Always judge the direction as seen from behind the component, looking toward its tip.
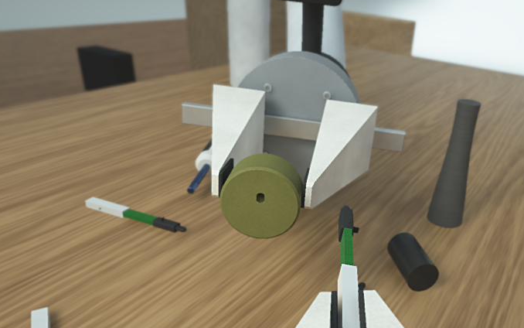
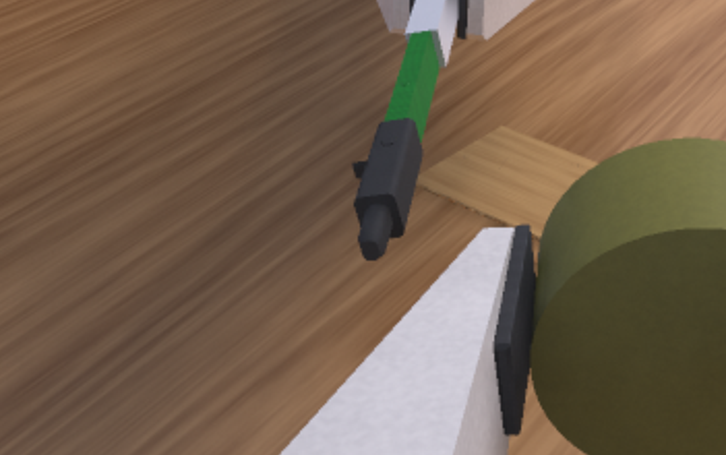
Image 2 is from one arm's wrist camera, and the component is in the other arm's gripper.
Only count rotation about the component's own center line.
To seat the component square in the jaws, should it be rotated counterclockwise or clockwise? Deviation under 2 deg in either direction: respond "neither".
counterclockwise
